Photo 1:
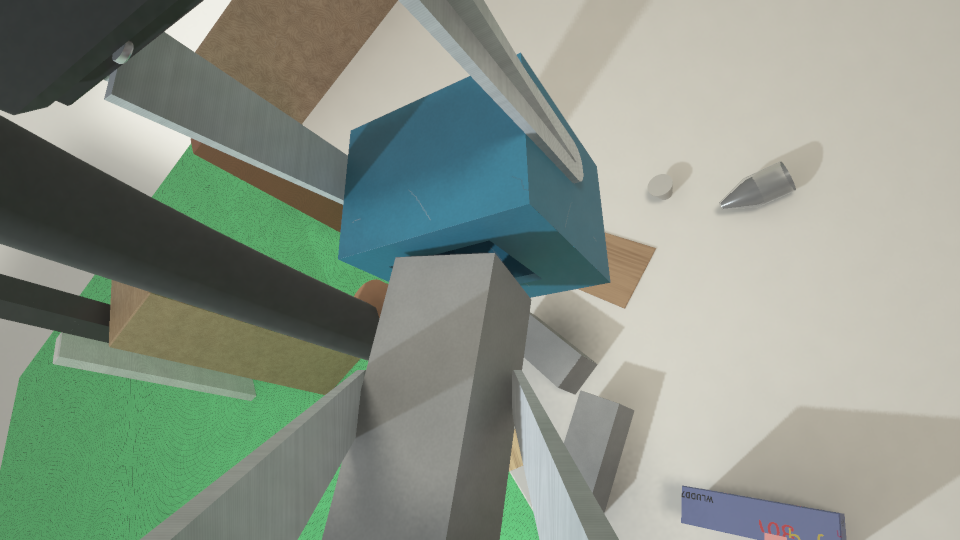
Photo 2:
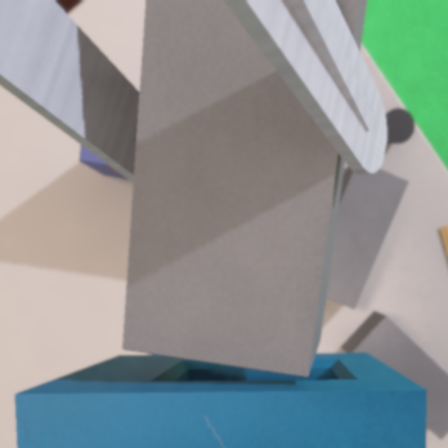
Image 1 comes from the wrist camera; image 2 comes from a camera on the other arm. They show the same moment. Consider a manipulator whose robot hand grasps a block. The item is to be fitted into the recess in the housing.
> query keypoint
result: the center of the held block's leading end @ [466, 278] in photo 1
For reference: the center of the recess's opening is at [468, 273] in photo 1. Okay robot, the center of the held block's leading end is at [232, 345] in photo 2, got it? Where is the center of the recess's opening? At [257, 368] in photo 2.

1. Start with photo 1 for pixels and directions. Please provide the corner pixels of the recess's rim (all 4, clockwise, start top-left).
[397, 267], [487, 244], [535, 278], [454, 295]
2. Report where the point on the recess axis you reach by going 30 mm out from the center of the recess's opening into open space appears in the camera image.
[469, 359]
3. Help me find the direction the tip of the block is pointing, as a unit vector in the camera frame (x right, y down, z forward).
[0.17, -0.90, 0.40]
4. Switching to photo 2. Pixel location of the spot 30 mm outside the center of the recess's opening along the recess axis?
[255, 228]
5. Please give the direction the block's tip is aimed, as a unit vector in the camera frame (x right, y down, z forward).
[-0.12, 0.97, 0.22]
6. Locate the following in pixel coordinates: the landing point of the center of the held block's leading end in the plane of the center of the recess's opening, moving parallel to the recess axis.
[233, 373]
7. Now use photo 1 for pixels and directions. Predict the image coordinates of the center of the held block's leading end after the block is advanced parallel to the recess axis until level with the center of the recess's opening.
[466, 262]
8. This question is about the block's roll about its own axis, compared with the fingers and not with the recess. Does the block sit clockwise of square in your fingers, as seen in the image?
No
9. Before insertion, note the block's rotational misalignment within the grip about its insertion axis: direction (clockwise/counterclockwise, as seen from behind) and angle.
Counterclockwise, 24.1°
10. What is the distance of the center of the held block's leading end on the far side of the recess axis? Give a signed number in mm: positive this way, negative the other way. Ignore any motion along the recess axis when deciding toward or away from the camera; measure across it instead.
-10.0
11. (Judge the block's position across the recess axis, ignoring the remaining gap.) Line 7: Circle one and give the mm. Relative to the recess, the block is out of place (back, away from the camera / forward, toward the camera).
Forward, toward the camera, 10.0 mm
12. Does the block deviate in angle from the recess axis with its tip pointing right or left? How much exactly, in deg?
Right, 10.3 deg
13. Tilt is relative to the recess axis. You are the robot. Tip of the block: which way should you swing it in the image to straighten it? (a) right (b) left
b
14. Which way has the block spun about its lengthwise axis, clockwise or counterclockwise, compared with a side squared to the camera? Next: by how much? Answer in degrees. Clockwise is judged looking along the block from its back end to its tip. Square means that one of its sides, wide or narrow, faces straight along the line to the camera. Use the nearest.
Counterclockwise, 29.0 deg
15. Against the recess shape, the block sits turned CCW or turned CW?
CW
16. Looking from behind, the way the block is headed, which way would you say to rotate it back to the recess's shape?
Counterclockwise.
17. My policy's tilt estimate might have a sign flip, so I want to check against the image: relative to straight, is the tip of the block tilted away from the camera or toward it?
The tip is tilted away from the camera.
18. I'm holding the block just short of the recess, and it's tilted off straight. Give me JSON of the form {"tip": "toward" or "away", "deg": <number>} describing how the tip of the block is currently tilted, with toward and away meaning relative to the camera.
{"tip": "away", "deg": 2.5}
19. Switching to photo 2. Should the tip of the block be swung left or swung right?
It should be swung right.
